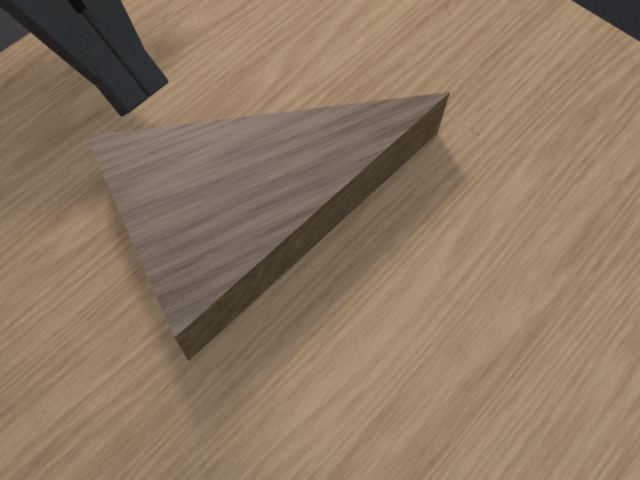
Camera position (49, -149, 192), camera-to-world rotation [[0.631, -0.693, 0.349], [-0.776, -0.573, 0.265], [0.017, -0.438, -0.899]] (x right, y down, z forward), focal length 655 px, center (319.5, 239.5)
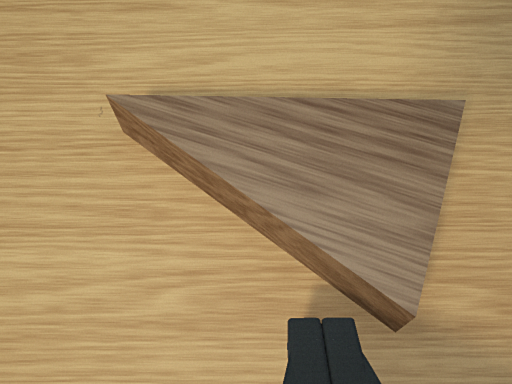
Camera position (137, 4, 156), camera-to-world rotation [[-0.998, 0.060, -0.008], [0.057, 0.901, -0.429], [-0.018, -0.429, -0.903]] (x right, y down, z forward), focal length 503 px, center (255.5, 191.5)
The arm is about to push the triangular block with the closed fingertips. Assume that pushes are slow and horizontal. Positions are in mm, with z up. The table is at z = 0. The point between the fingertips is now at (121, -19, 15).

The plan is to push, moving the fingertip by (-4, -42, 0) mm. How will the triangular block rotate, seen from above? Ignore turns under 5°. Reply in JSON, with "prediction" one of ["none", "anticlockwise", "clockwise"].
{"prediction": "anticlockwise"}

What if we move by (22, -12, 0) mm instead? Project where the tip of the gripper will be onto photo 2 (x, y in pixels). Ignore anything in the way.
(236, 294)

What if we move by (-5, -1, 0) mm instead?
(338, 330)

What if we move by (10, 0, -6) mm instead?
(284, 339)

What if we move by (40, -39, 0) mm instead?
(176, 211)
